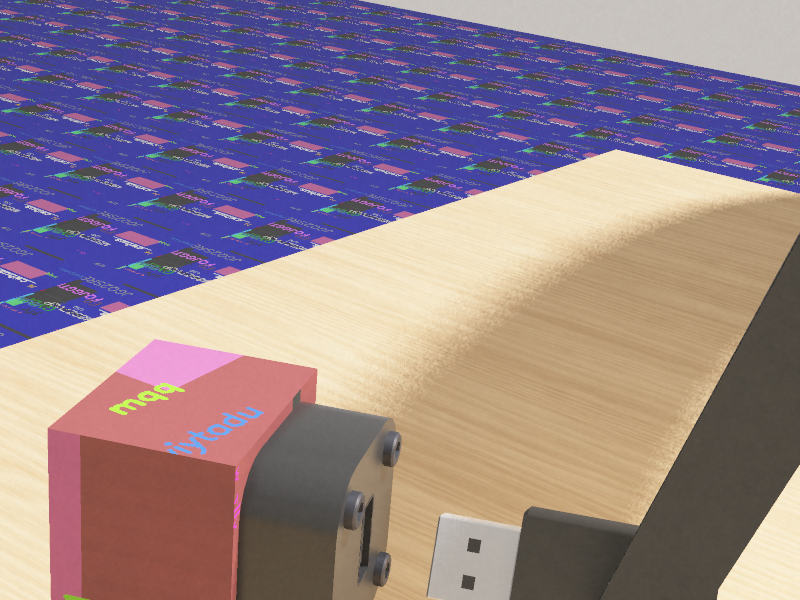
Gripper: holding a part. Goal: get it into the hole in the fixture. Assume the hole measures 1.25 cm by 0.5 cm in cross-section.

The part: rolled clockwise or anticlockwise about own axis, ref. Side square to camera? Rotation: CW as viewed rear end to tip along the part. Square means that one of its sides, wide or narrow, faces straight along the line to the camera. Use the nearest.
Anticlockwise
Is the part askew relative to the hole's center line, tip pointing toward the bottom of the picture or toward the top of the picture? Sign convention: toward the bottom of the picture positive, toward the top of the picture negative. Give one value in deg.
+0.9
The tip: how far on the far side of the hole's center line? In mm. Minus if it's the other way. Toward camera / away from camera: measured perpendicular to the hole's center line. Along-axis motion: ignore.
-2
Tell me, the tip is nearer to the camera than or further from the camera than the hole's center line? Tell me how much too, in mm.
Nearer, 2 mm
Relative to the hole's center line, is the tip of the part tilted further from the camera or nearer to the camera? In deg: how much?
Nearer, 1.4°
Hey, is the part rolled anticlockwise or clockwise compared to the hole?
Clockwise
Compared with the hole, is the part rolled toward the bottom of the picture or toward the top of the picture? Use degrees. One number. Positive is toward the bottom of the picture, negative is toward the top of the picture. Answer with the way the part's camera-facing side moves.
-23.3
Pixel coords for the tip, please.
[434, 554]
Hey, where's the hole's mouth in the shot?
[365, 540]
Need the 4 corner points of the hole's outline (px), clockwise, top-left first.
[373, 495], [367, 567], [358, 584], [363, 511]
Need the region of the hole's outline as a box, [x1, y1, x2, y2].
[358, 495, 373, 584]
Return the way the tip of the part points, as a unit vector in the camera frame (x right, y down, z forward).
[-0.97, -0.15, 0.19]
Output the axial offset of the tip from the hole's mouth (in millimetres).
11 mm
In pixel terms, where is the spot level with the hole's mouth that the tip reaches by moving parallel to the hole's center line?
[362, 539]
